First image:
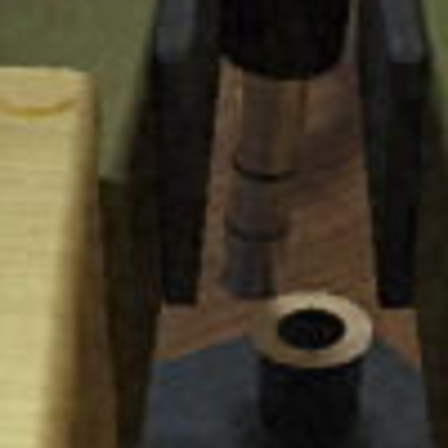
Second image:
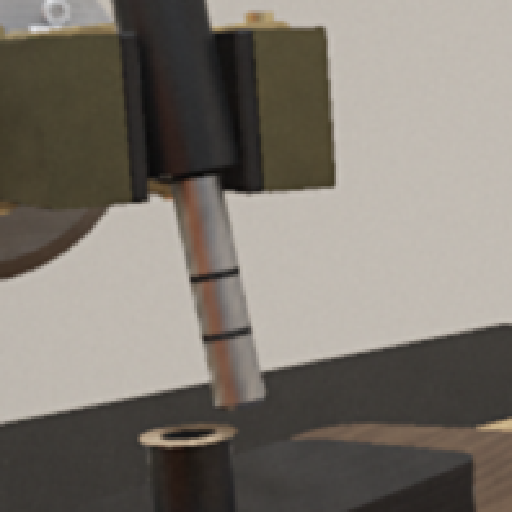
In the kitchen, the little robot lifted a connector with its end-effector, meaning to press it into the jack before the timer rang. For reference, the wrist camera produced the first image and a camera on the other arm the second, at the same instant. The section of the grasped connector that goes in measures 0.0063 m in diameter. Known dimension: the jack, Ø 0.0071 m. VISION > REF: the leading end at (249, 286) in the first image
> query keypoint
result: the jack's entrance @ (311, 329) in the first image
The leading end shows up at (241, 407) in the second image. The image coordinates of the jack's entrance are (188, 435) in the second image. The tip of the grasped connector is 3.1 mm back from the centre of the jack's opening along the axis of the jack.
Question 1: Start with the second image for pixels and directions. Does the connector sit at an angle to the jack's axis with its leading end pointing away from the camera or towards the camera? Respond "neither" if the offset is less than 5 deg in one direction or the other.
neither

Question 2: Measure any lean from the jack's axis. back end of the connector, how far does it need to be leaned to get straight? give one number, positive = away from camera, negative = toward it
-4°

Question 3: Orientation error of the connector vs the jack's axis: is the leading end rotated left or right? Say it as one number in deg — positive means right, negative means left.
7

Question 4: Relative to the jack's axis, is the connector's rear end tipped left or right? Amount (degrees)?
7 deg left
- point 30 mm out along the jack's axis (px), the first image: (315, 71)
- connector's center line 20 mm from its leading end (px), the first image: (268, 132)
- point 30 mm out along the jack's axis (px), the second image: (170, 196)
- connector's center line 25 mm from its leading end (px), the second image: (201, 211)
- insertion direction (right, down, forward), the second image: [0.04, 0.99, 0.15]
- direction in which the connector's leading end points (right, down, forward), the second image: [0.18, 0.98, 0.11]
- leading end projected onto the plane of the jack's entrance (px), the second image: (243, 431)
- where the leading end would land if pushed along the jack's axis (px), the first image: (249, 310)

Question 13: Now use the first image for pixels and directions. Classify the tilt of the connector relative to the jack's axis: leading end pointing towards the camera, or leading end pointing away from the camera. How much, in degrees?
6 deg away

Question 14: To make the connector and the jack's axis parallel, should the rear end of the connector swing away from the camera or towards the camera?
away

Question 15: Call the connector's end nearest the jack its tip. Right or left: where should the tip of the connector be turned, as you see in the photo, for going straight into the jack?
right
